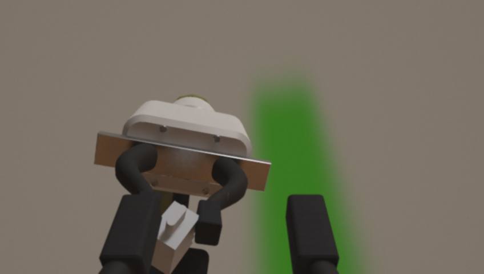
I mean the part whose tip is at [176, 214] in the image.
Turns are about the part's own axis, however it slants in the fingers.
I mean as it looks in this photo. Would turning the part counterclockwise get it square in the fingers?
Yes

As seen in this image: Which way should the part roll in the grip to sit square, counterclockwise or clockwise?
Counterclockwise

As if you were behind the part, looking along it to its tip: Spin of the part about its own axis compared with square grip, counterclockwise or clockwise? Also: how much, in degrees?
Counterclockwise, 26 degrees

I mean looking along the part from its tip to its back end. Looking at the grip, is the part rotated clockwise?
Yes
